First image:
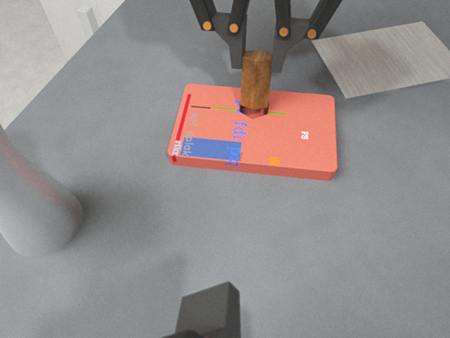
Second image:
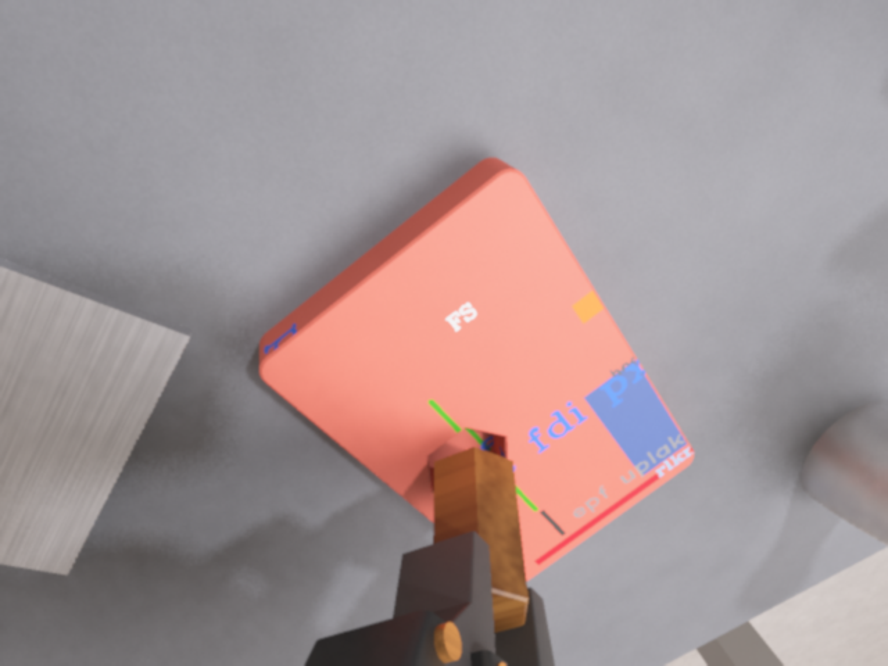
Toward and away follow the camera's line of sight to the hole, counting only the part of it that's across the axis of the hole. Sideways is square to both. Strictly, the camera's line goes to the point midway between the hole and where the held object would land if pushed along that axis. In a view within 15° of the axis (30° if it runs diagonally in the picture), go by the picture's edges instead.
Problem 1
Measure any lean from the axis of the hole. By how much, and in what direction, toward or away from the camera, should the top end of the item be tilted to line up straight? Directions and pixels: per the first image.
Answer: 19° toward the camera
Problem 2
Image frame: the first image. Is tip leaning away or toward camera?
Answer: toward
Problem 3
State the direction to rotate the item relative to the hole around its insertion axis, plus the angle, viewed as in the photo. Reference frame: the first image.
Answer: counterclockwise, 3°
